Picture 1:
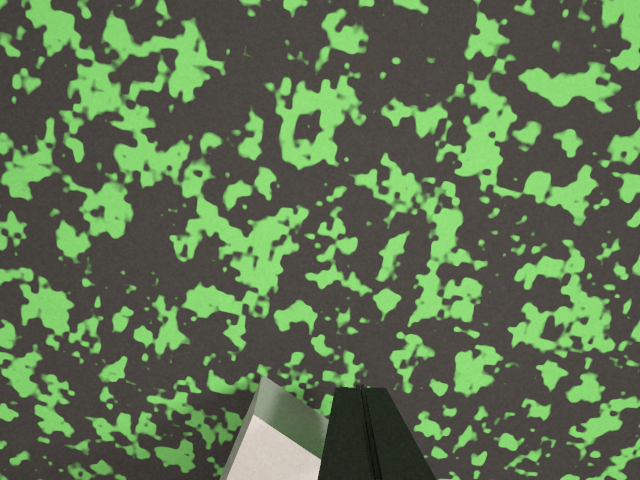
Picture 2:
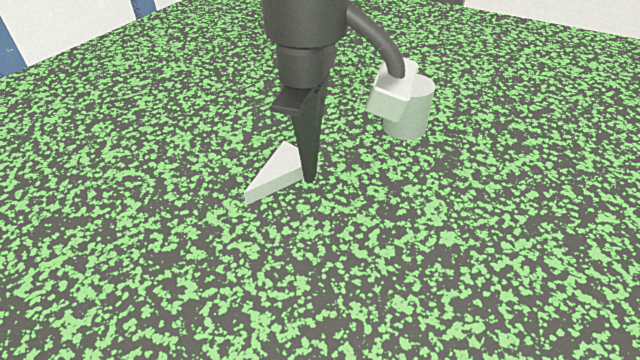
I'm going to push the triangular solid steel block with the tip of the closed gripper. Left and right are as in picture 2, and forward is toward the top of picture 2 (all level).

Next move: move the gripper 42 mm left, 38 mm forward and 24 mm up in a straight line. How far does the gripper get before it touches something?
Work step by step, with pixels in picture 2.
Path of the gripper's tip: (310, 179) to (269, 138)
Height above the table: 9 mm to 33 mm
After 9 mm, a finger hits the triangular solid steel block at (302, 165).
Answer: About 9 mm
